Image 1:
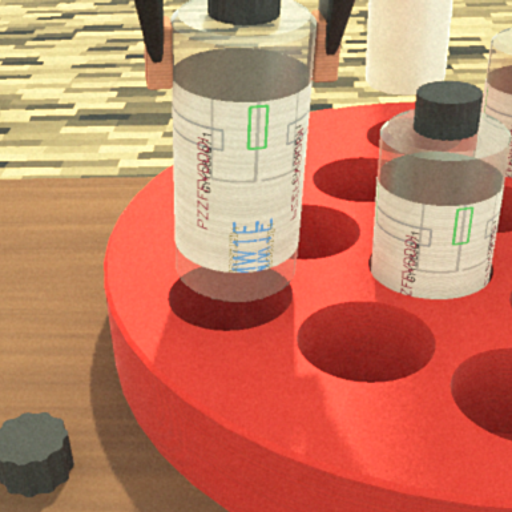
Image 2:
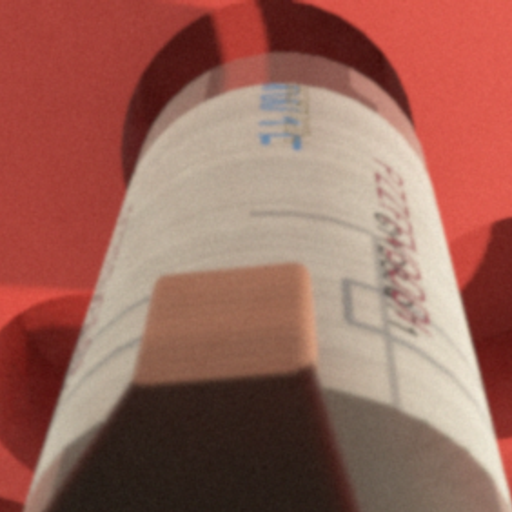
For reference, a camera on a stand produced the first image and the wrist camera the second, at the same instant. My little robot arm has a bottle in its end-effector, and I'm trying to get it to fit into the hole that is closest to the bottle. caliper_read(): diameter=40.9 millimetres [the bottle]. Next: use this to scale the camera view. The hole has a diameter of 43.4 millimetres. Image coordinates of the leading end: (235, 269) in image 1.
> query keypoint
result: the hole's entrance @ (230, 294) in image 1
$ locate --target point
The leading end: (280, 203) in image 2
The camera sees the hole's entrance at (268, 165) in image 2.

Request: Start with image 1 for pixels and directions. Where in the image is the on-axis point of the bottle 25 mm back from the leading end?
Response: (237, 206)
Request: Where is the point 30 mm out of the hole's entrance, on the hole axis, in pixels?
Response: (226, 217)
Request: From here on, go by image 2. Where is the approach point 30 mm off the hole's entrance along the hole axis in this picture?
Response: (274, 254)
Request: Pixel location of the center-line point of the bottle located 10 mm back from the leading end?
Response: (279, 237)
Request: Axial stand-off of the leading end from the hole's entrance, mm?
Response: 8.9 mm
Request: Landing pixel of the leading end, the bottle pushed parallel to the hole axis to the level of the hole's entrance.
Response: (278, 179)
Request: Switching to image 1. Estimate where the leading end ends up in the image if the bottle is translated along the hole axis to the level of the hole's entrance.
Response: (236, 291)
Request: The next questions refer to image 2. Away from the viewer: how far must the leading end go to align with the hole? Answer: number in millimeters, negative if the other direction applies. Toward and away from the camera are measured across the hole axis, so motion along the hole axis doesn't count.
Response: -2.4
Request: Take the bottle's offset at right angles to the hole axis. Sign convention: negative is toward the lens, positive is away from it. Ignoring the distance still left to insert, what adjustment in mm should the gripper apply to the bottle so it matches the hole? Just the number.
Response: -2.4
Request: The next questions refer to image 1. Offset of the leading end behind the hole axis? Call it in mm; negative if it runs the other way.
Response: +1.5
